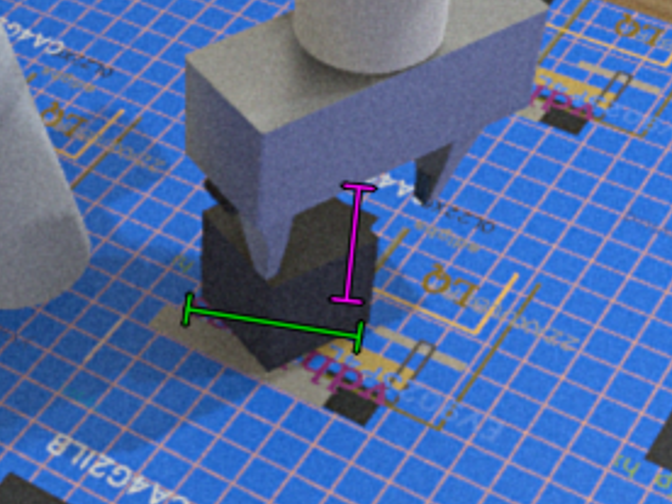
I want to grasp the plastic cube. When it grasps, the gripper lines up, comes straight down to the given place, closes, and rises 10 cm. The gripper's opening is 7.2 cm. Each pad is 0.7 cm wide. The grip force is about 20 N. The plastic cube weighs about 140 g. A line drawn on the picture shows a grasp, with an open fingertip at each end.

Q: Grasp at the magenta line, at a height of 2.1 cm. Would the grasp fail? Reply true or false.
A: true
